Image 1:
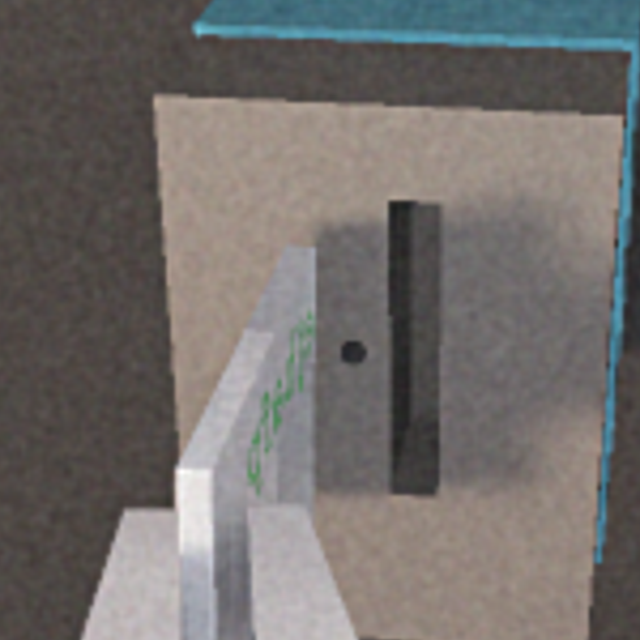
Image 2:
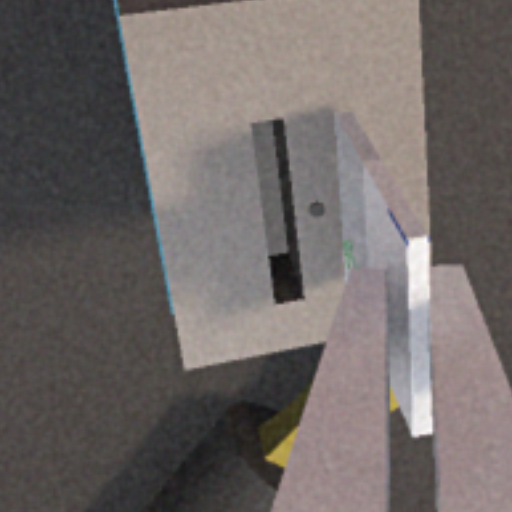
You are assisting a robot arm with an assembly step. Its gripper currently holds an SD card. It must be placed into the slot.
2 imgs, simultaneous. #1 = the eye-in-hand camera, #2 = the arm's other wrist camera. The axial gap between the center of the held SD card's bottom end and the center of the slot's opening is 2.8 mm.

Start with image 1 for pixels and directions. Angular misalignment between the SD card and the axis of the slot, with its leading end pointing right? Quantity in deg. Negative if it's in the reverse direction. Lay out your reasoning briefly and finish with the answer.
Leading end at [301, 386]
30 mm back along its center line: [206, 614]
If it were straight, that would be at [212, 615]
The difference has a component of 6.0 px left
At about 15.68 px/mm, that's 6.0 / 15.68 = 0.4 mm
Its back end leans asin(0.4 / 30) = 1° that way, so its leading end points right
Final answer: 1

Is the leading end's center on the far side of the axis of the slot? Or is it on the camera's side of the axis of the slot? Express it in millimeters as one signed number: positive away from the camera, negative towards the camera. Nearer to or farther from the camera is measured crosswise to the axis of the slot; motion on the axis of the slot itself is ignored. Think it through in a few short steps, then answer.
Image 1: leading end at [301, 386], slot at [414, 355]
Image 2: leading end at [348, 201], slot at [279, 215]
Let g be the gap along the axis, d the offset away from image 1's camera, and s the offset to the right in image 1
s ≈ -7.5 mm
In image 1 it looks 4.7 mm out along the axis: 0.49 g + 0.87 d + 0.05 s = 4.7
In image 2 it looks 1.2 mm out along the axis: 0.48 g - 0.77 d - 0.41 s = 1.2
Solving: g = 2.9 mm, d = 4.2 mm
Final answer: 4.2

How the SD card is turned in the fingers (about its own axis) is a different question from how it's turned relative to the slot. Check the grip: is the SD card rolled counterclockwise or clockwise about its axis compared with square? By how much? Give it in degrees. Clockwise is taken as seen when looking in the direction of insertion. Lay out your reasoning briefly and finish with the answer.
Across its leading end, its midline runs from [288, 384] to [315, 387]
Square in the fingers, that would run from [288, 384] to [315, 387]
So it's rolled about 0°
Final answer: 0 deg

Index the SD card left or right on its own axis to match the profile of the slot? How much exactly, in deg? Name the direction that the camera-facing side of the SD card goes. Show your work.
Across its leading end, its midline runs from [288, 384] to [315, 387]
Matched to the slot, that would run from [288, 385] to [315, 387]
So it's rolled about 2° right
Final answer: 2 deg left
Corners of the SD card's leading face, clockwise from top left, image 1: [287, 244], [315, 246], [314, 516], [289, 513]
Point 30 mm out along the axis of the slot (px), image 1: [350, 578]
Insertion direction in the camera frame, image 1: [0.19, -0.52, 0.83]
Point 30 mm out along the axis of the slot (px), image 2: [326, 347]
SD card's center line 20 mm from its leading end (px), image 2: [390, 282]
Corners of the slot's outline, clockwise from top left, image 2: [250, 122], [283, 118], [304, 299], [274, 304]
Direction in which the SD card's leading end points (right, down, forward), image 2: [-0.31, -0.47, 0.83]
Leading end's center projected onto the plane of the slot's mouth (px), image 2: [343, 191]
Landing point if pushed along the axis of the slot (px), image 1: [308, 368]
